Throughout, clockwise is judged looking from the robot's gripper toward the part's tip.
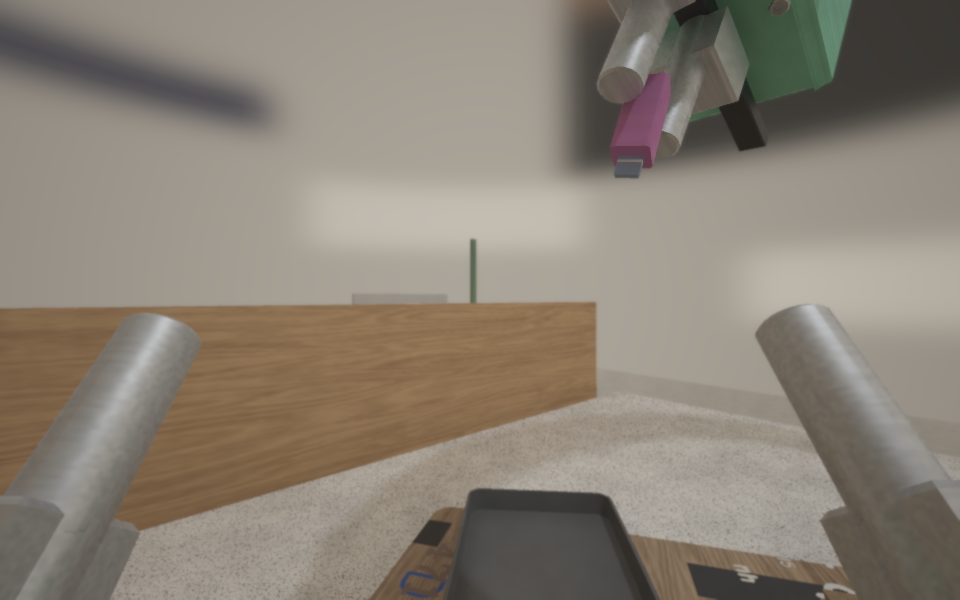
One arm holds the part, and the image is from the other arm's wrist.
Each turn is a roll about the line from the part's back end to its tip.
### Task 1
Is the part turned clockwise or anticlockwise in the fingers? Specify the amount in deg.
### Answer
22 degrees anticlockwise
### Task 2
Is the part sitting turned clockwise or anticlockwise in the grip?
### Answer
Anticlockwise
